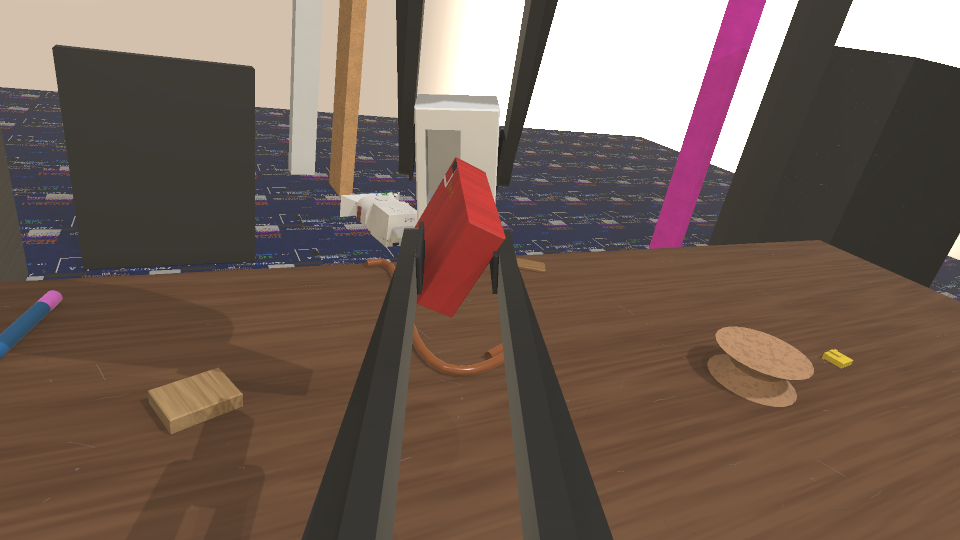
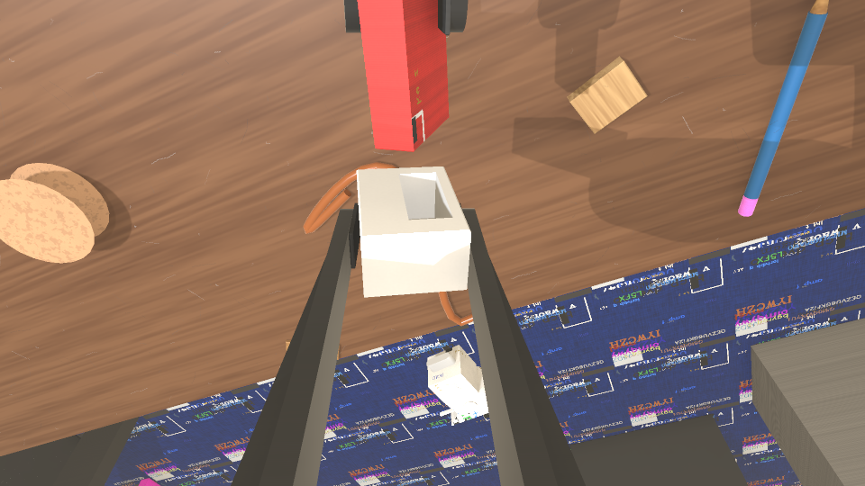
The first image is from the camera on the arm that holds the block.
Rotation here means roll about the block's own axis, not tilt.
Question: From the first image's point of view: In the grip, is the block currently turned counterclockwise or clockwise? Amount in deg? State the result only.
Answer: 30° clockwise
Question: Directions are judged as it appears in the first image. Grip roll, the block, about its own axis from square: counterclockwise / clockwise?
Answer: clockwise
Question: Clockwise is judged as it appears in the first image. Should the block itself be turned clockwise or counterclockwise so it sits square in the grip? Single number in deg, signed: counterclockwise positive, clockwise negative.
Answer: 30
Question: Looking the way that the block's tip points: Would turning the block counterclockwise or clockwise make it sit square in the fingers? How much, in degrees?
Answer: 30° counterclockwise
